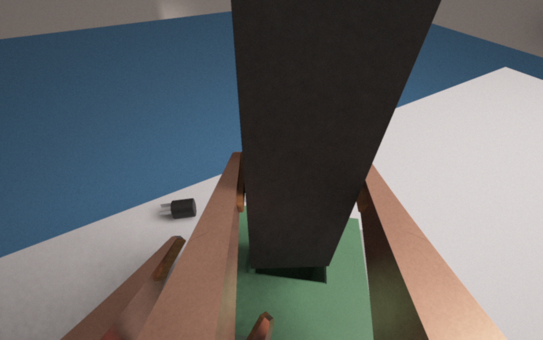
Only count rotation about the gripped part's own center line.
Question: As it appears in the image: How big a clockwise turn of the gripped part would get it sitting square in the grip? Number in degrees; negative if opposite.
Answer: +3
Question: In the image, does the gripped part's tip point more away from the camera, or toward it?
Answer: away
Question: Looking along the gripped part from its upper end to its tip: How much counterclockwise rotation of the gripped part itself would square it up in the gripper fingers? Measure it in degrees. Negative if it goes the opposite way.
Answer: -3
